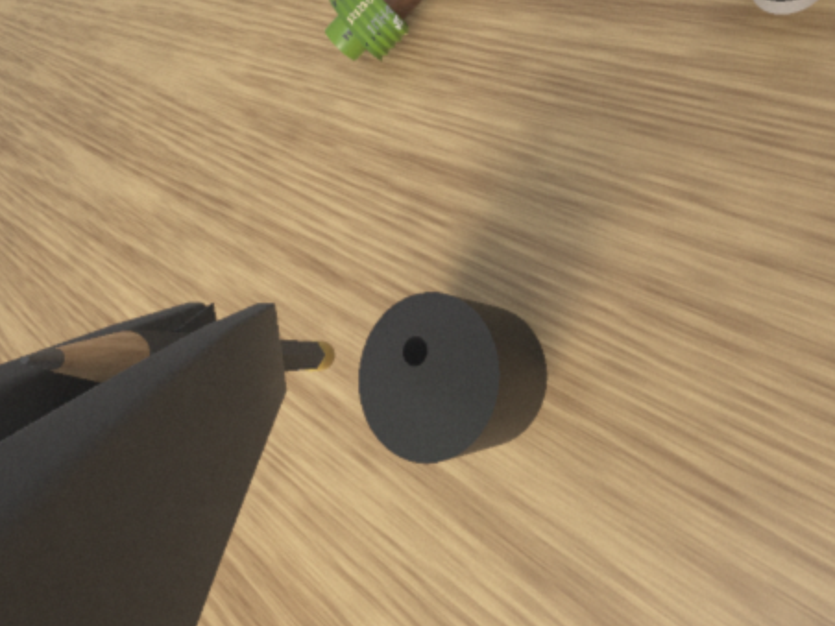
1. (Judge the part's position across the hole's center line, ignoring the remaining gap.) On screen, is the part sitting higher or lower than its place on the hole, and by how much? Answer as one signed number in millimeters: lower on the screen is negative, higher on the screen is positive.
-2.5 mm
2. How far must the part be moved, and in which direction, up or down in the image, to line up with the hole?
2.5 mm up
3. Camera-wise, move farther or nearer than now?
Nearer
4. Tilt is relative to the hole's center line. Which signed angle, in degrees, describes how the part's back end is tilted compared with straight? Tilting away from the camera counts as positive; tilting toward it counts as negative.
-26.0°
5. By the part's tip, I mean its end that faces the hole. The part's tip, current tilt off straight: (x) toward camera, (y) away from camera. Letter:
y
